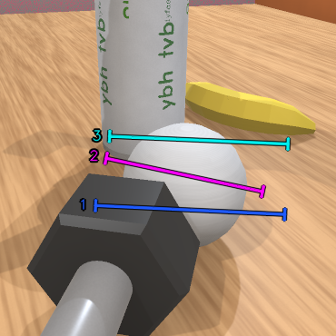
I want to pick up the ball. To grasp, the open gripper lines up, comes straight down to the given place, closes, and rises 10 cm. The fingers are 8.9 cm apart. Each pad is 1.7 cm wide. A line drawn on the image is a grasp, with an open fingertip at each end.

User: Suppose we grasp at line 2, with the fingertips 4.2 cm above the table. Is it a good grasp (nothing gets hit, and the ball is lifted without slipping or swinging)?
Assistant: Yes.
